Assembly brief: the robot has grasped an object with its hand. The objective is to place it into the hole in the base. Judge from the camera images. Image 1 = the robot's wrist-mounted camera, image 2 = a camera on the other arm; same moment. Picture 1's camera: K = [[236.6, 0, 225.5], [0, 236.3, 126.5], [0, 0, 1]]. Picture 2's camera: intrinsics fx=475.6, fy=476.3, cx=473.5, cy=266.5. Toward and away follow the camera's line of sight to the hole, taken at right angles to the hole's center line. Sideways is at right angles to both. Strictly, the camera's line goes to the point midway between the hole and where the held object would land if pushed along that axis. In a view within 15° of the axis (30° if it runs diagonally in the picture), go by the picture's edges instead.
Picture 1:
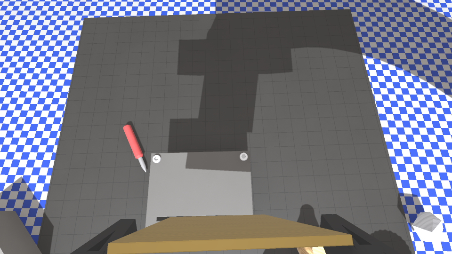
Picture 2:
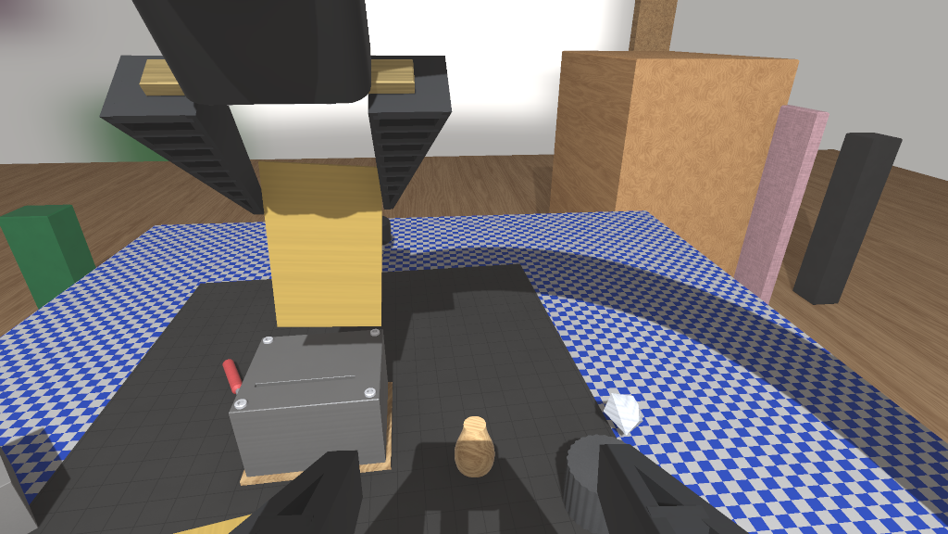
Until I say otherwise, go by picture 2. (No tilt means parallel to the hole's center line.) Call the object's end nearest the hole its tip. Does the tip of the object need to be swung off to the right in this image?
Yes.

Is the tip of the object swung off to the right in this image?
No.

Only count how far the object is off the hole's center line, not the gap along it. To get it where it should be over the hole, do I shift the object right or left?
left

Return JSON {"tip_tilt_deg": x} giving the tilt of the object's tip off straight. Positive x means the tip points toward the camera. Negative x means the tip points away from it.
{"tip_tilt_deg": -3}

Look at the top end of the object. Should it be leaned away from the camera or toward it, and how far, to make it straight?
Away from the camera, 3 degrees

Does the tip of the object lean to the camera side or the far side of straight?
It leans to the far side, by 3°.
